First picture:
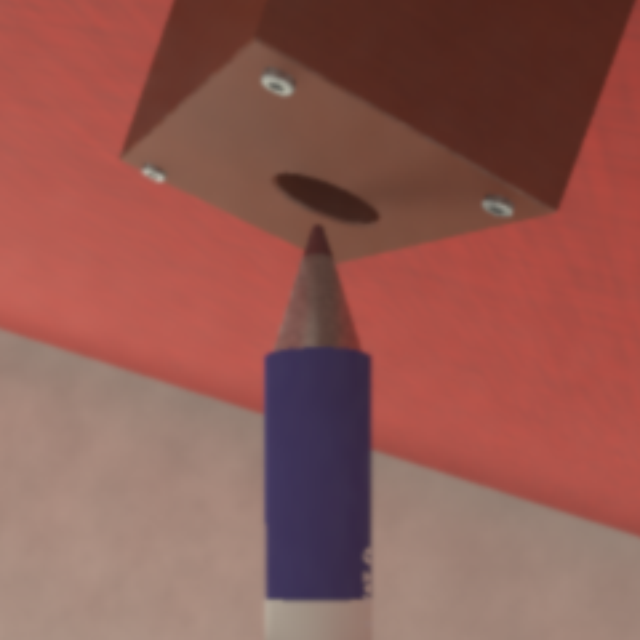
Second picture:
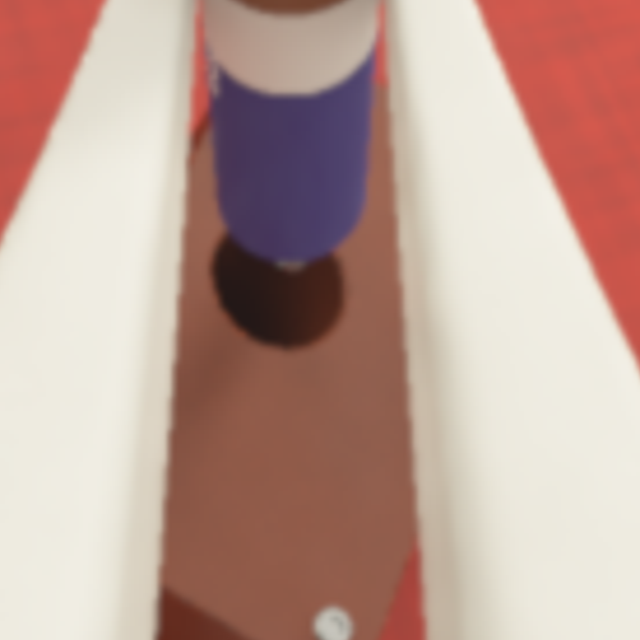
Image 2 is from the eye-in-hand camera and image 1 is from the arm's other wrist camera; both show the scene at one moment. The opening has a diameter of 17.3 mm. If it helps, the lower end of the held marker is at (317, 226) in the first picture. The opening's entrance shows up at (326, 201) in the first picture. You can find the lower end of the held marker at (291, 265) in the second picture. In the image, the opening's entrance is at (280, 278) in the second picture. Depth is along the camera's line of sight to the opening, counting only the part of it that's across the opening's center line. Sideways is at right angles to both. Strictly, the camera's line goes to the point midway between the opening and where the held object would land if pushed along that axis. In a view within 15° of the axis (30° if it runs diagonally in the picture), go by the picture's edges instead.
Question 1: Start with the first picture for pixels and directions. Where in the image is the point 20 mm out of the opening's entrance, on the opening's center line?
(282, 324)
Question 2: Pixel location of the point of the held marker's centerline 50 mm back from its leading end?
(318, 548)
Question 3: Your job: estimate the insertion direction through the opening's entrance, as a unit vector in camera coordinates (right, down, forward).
[0.34, -0.94, -0.05]
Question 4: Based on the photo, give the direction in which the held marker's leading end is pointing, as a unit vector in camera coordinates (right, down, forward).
[0.00, -1.00, -0.04]
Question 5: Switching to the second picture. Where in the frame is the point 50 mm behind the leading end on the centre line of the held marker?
(290, 56)
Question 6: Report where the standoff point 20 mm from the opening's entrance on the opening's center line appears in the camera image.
(339, 208)
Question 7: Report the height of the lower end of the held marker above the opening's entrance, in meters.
0.0040 m
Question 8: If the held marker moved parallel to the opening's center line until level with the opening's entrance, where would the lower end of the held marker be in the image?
(280, 278)
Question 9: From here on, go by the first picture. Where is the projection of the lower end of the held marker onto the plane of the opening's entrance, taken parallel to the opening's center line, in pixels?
(326, 201)
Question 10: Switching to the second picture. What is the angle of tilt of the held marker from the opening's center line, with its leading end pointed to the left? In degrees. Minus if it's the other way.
-15.3
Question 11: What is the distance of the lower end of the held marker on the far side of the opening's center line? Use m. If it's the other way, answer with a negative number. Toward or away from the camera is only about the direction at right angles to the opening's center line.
0.0000
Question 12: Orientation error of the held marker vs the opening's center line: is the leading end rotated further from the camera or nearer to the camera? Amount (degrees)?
Further, 13.3°
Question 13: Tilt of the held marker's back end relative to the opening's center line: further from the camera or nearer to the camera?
Nearer
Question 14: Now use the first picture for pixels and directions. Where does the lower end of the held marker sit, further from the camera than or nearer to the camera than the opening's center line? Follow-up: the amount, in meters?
0.0000 m
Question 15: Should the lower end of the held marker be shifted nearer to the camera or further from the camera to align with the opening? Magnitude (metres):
0.0000 m
